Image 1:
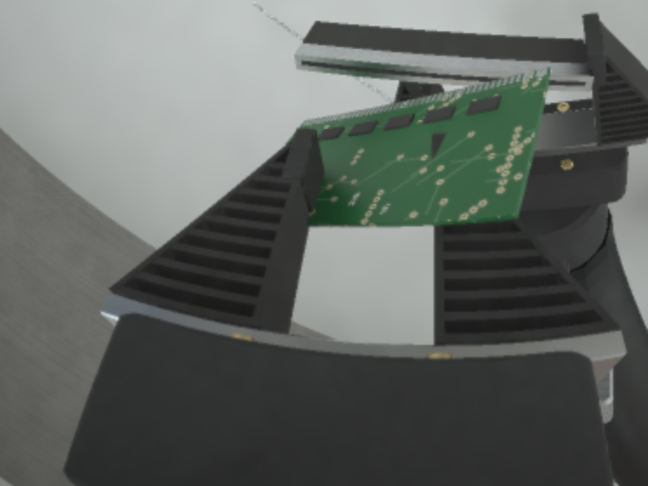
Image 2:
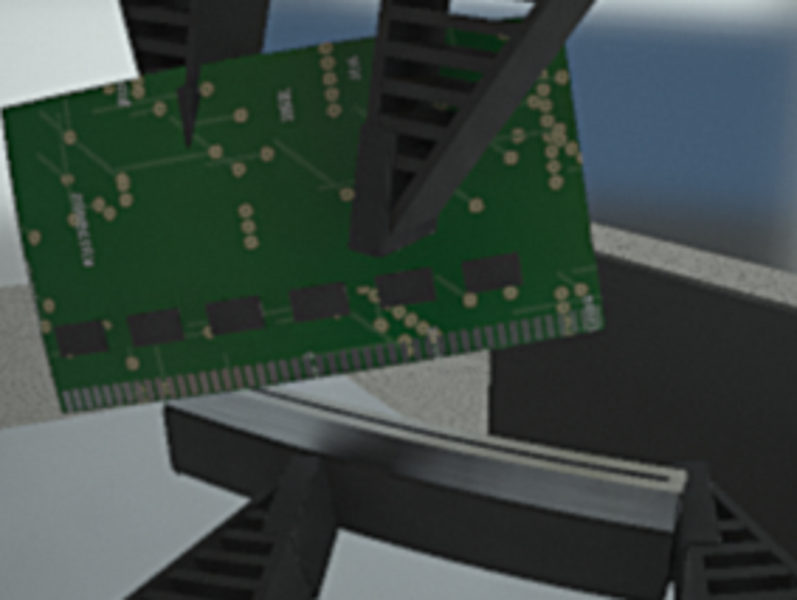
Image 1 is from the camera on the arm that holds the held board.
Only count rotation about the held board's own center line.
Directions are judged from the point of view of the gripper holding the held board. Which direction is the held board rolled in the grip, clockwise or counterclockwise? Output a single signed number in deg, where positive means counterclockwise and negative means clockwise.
28.3
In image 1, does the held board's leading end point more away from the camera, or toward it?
away
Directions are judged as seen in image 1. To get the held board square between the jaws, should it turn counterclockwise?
no
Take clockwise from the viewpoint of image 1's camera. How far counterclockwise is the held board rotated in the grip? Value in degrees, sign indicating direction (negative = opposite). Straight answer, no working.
28.3
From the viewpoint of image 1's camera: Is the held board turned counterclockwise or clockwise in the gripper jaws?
counterclockwise
